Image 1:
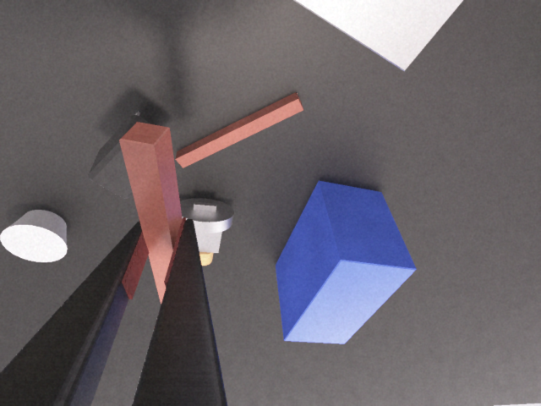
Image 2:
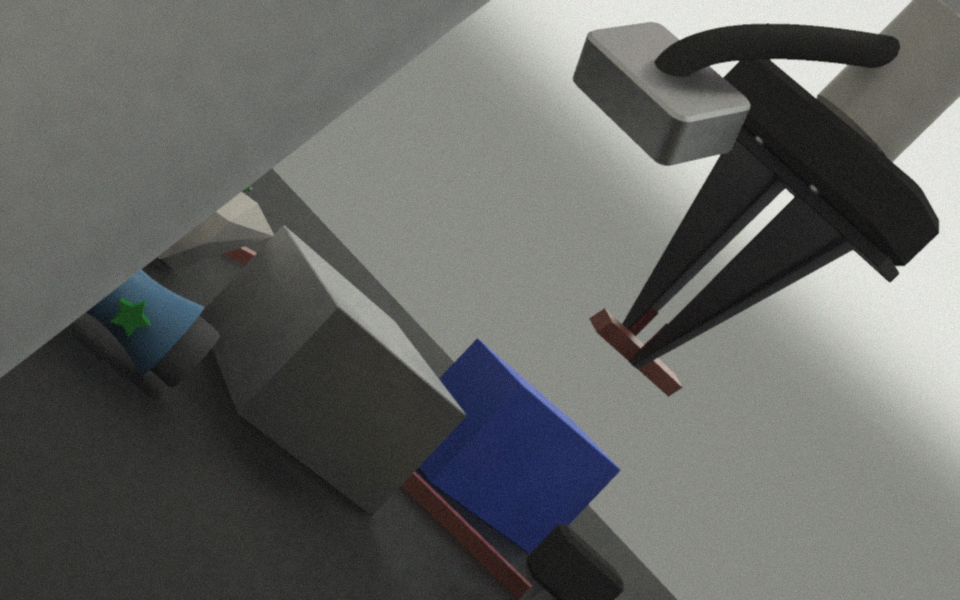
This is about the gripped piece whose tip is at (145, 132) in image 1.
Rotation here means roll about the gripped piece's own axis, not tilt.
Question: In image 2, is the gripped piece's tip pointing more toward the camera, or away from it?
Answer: Toward
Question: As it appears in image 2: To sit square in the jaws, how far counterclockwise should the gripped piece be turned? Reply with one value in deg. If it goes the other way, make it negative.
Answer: +12
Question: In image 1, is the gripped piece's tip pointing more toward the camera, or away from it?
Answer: Toward
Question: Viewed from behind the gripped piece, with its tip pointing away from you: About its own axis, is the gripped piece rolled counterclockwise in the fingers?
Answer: Yes
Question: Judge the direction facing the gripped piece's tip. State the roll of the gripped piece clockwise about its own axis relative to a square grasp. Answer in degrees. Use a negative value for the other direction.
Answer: +12
